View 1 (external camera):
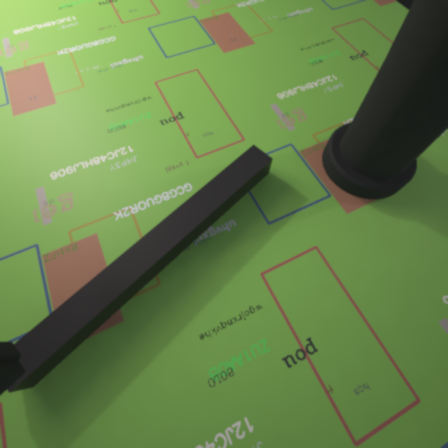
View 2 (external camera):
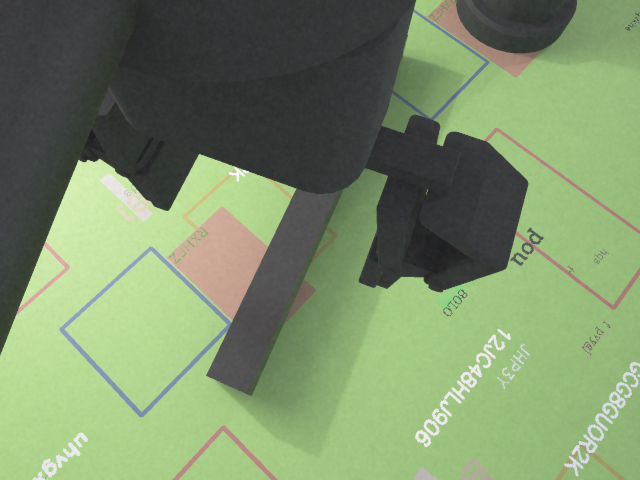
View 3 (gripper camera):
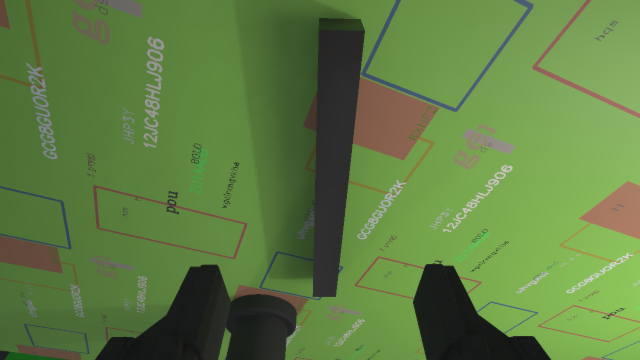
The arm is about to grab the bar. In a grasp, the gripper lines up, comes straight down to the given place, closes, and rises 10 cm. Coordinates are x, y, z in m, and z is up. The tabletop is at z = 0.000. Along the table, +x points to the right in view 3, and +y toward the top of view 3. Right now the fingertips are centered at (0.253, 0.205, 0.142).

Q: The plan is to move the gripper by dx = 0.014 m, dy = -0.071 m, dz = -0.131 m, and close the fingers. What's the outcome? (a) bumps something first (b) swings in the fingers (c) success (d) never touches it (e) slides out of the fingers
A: c
